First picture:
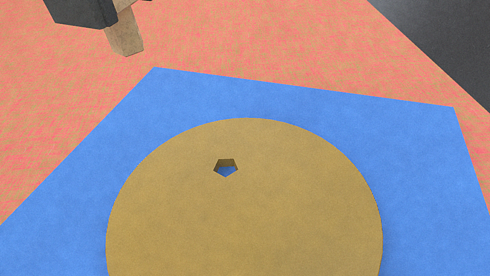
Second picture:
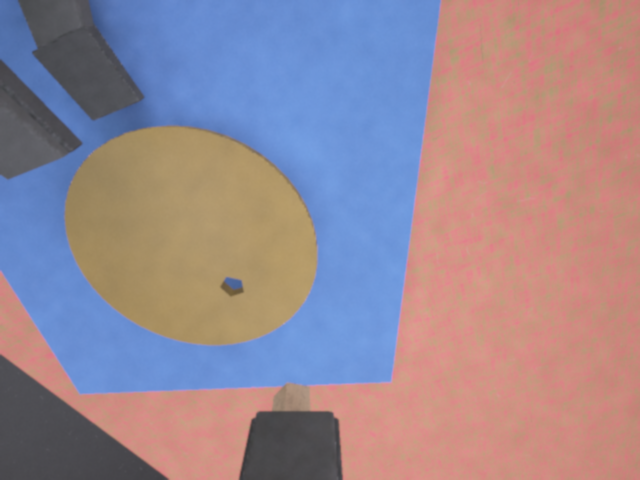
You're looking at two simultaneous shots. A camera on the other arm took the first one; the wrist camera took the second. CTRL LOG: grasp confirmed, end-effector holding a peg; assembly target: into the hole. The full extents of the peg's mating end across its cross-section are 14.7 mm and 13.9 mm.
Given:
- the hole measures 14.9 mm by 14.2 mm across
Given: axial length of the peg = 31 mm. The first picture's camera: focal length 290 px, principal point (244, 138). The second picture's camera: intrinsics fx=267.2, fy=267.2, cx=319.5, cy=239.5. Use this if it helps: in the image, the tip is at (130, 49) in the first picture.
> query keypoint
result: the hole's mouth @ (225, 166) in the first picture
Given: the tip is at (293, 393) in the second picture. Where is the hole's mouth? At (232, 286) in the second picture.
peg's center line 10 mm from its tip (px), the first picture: (122, 29)
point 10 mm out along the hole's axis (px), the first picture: (224, 155)
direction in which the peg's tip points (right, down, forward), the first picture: [0.07, 0.70, 0.71]
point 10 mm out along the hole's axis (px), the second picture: (227, 296)
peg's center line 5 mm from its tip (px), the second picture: (293, 406)
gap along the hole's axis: 68.9 mm
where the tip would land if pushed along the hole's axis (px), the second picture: (301, 287)
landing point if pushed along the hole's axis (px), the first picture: (164, 150)

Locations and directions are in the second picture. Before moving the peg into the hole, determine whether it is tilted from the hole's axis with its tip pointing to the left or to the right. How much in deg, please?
1° left

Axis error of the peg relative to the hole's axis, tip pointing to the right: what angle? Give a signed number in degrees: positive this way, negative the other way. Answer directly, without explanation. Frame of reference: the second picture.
-1

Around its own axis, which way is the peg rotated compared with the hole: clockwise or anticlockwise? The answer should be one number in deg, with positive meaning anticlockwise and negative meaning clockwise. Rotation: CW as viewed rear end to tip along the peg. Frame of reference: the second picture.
-2

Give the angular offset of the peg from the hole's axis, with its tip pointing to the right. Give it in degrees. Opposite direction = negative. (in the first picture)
+2

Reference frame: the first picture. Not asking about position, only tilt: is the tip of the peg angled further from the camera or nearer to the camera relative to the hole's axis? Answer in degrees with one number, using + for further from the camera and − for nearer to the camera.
+1
